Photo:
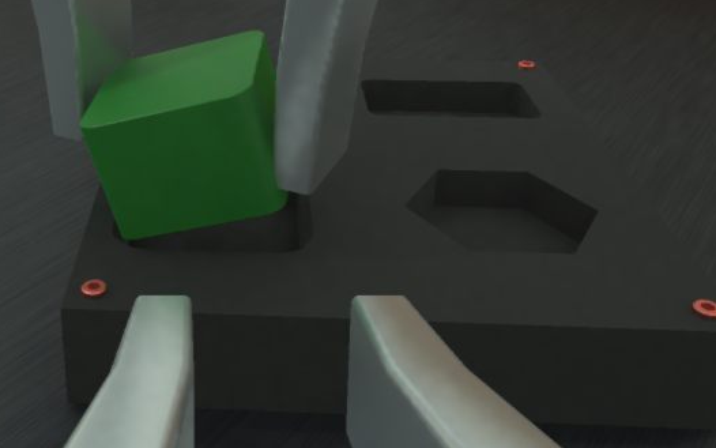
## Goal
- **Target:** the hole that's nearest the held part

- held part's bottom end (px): (210, 185)
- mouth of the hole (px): (214, 200)
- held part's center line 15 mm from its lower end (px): (190, 123)
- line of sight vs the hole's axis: 61°
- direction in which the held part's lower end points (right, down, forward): [0.30, 0.87, 0.39]
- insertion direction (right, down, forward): [0.01, 0.90, 0.43]
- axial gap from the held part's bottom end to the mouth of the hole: 7.7 mm
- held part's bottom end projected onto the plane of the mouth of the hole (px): (210, 216)
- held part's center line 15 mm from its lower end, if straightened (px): (211, 121)
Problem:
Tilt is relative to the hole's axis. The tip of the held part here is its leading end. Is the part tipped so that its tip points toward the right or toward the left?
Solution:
Its tip points toward the right.
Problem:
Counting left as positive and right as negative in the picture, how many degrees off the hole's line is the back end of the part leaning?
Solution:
17°
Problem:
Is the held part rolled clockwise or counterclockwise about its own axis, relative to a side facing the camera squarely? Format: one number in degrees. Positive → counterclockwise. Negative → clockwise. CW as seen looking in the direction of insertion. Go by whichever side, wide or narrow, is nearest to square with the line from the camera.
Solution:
-16
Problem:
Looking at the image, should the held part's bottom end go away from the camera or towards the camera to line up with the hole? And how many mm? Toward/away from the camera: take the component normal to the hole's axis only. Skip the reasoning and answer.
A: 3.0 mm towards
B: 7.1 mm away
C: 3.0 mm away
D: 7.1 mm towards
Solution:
B
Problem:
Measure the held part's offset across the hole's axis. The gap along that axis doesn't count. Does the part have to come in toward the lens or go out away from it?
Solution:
out
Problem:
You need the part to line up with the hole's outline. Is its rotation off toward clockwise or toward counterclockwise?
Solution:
It's off toward clockwise.
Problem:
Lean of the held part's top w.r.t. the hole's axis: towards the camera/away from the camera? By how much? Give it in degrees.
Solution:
1° away
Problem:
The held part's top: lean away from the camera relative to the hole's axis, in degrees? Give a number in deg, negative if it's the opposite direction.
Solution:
+1
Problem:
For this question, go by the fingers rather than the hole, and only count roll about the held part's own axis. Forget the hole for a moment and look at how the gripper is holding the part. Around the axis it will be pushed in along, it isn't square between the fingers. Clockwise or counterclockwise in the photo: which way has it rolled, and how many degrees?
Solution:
counterclockwise, 20 degrees
